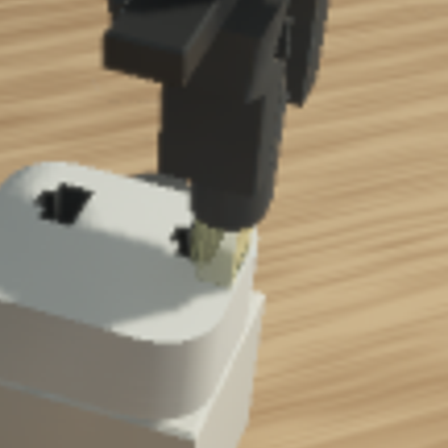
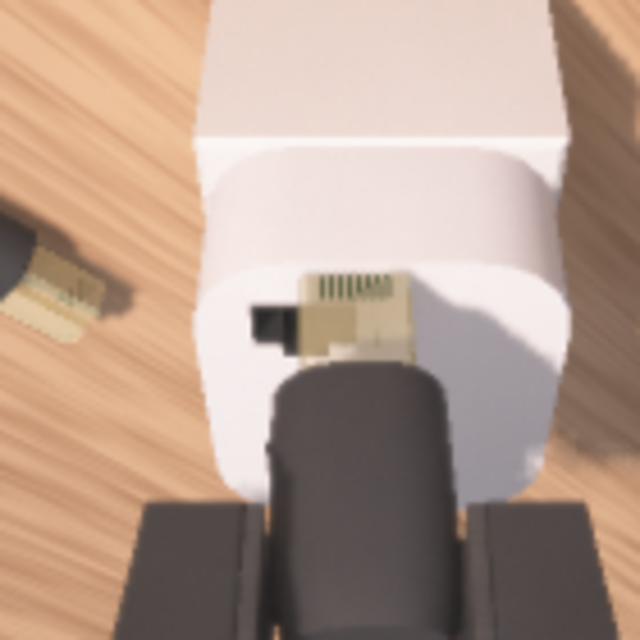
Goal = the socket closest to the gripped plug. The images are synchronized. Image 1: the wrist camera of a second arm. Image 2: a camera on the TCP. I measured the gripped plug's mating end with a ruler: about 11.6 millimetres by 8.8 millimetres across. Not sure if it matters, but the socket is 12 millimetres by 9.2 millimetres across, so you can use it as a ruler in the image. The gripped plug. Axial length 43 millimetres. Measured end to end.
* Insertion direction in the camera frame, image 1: [-0.09, 0.76, 0.64]
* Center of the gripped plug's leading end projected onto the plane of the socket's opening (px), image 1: x=222, y=267
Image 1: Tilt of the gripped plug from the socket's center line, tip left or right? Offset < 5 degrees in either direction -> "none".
none
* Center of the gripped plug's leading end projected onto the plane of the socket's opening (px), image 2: x=354, y=289
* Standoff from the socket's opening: 0.4 mm
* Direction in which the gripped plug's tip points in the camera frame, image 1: [-0.10, 0.74, 0.67]
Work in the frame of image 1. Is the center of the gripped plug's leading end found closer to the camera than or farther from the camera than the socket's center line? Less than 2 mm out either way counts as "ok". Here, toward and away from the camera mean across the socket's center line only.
Closer
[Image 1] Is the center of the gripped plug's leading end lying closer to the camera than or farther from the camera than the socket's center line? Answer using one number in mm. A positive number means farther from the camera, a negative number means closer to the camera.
-7.1
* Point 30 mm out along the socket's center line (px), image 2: x=294, y=558
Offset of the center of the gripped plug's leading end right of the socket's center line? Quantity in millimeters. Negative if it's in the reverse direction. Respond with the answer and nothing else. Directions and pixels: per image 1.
4.4
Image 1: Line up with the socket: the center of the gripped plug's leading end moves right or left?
Left
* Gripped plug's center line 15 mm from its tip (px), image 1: x=230, y=201
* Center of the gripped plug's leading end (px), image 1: x=222, y=265
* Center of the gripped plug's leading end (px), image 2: x=354, y=292
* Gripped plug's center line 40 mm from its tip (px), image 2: x=367, y=625
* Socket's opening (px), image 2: x=304, y=325
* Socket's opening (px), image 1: x=201, y=240
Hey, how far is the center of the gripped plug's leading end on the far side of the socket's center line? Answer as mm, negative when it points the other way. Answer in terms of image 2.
-6.2
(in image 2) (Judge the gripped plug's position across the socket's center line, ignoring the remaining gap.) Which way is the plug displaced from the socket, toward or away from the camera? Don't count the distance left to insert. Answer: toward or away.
toward
